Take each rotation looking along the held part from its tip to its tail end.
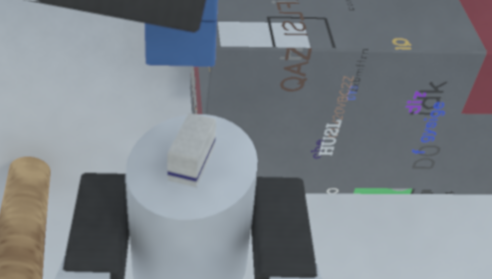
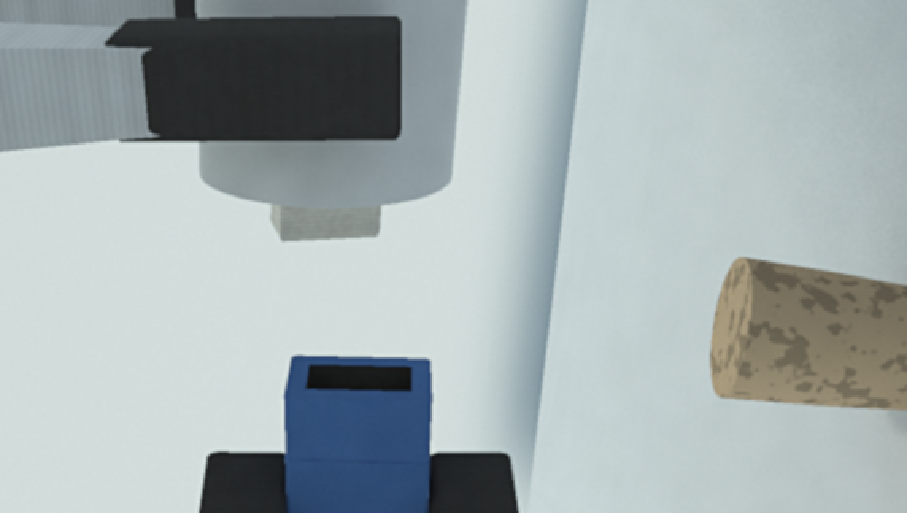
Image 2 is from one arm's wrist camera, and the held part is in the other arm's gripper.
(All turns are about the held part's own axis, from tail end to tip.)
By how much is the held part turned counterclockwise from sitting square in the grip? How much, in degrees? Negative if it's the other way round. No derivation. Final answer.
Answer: -17
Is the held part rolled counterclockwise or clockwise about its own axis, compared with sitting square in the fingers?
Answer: clockwise
